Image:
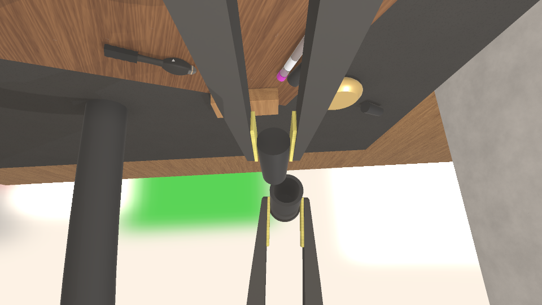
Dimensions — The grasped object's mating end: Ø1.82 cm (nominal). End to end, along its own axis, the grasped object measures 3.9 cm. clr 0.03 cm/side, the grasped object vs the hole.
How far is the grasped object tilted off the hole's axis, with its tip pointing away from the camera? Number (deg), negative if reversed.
-6.3
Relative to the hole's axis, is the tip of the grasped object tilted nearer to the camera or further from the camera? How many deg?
6.3° nearer
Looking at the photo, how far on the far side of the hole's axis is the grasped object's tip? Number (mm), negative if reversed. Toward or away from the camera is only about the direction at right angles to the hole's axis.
+7
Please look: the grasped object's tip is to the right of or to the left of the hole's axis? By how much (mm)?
9 mm left
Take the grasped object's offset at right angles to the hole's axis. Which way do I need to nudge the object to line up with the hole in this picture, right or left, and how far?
Right, 9 mm
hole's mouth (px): x=286, y=189
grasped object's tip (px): x=274, y=174
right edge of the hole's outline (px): x=299, y=190
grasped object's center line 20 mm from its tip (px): x=273, y=158
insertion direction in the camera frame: [0.02, 0.44, 0.90]
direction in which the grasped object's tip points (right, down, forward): [0.03, 0.54, 0.84]
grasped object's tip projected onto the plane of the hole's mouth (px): x=274, y=179
